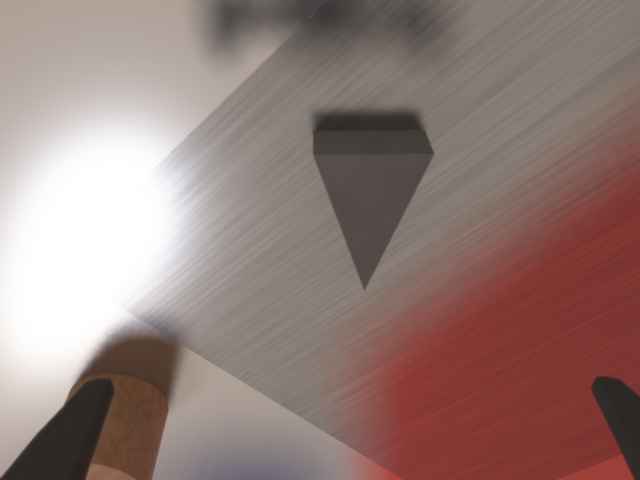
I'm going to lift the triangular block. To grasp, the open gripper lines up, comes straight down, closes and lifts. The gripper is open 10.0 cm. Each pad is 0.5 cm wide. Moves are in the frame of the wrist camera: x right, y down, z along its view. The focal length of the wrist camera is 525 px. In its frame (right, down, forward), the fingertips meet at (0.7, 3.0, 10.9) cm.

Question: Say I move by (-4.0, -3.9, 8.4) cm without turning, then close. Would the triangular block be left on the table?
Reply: Yes.

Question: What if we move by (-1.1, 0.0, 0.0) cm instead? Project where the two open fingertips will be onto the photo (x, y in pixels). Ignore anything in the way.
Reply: (57, 384) and (539, 382)

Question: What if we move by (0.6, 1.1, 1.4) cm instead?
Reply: (160, 415) and (586, 413)

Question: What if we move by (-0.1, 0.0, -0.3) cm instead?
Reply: (102, 388) and (595, 385)

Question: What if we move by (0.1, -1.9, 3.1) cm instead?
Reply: (162, 282) and (536, 281)
